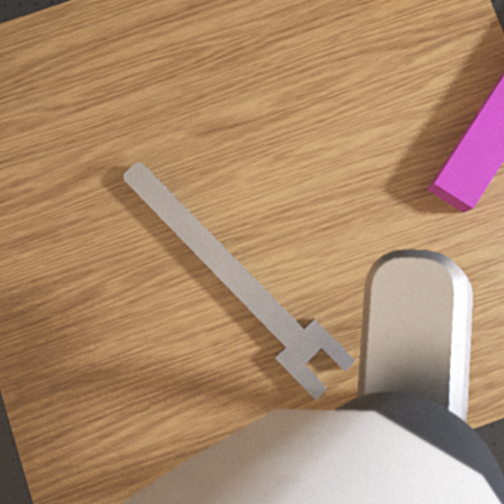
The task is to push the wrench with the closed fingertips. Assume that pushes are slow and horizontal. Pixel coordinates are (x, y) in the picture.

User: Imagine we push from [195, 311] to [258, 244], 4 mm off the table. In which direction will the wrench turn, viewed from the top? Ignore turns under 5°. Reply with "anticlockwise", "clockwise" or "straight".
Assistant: clockwise
